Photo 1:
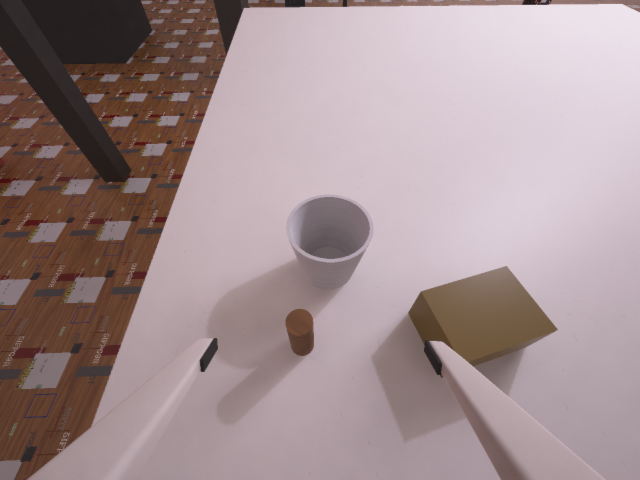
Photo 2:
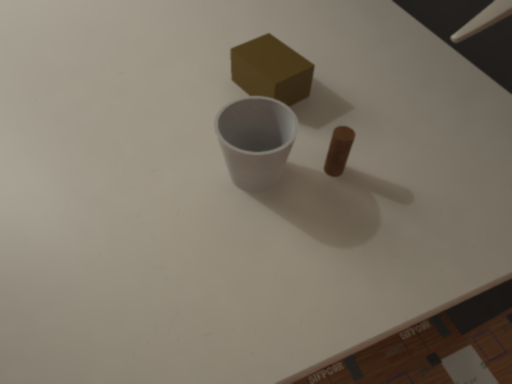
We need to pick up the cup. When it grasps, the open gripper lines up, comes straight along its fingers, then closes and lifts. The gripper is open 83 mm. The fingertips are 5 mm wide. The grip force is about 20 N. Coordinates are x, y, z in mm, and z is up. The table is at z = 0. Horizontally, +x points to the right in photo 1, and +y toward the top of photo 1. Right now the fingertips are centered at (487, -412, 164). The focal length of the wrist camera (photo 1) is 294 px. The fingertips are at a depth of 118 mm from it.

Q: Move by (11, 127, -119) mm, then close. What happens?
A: It's held firmly, and lifts cleanly.
